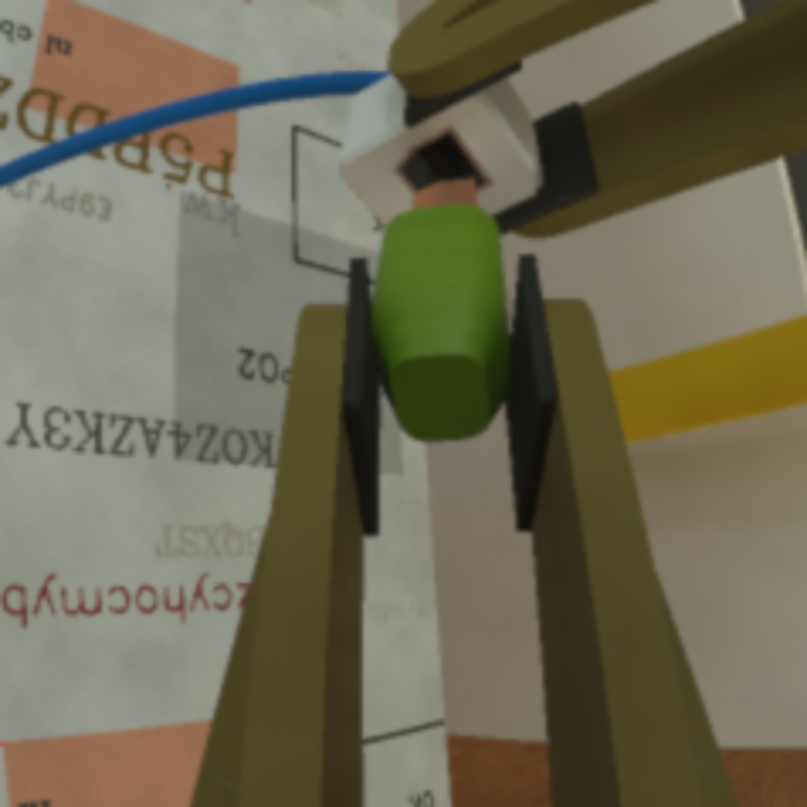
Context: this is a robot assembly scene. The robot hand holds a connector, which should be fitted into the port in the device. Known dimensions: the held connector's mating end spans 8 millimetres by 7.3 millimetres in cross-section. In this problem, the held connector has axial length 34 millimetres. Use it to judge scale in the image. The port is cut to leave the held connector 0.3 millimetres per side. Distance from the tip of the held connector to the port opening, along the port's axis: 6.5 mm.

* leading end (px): (447, 211)
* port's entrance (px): (440, 171)
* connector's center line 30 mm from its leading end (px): (441, 372)
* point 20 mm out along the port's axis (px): (441, 279)
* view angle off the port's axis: 34 deg
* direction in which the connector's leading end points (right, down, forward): [0.03, -0.62, 0.78]
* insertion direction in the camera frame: [0.00, -0.73, 0.68]
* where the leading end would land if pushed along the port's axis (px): (447, 180)
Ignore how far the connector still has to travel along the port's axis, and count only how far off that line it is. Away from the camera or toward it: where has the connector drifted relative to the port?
Away from it
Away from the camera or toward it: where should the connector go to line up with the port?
Toward it
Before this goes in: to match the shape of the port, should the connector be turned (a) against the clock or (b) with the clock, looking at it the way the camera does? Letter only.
a
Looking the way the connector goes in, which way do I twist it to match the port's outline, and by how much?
Counterclockwise, 24°
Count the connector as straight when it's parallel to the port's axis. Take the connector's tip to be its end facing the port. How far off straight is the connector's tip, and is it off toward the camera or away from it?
9°, away from the camera
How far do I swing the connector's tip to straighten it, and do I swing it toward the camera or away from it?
9°, toward the camera
